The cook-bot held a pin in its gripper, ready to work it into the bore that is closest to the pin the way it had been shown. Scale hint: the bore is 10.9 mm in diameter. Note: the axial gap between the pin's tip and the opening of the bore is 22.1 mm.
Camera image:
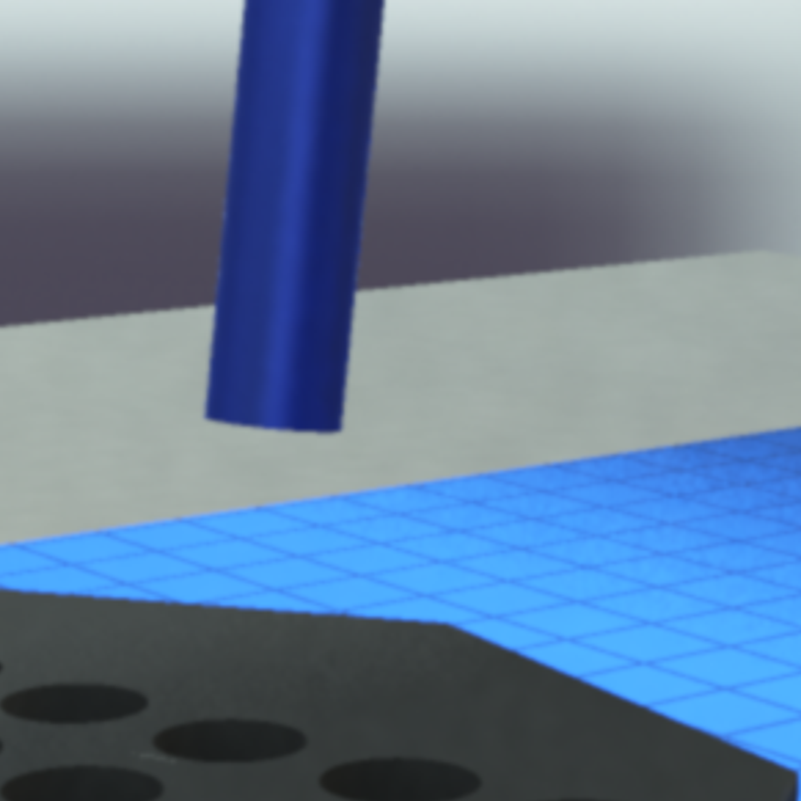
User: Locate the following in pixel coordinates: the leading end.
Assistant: [273, 424]
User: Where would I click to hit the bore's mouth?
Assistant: [230, 740]
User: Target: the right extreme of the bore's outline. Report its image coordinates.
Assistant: [307, 740]
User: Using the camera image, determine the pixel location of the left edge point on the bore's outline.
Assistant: [152, 740]
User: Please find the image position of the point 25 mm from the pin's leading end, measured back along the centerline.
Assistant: [309, 54]
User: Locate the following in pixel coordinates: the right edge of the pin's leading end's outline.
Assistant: [341, 431]
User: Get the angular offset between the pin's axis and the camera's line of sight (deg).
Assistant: 85.7°
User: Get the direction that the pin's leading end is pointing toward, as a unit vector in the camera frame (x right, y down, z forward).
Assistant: [-0.10, 0.98, 0.14]
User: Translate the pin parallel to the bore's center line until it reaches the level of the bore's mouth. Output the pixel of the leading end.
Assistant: [273, 734]
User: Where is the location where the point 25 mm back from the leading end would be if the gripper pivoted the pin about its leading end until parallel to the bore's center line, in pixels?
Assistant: [273, 52]
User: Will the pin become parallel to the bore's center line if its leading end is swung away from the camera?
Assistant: yes
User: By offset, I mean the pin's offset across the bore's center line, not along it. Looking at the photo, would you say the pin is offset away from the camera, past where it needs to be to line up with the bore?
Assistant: Yes
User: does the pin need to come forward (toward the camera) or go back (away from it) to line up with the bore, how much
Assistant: forward, 1.3 mm
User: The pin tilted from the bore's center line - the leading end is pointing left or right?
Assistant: left
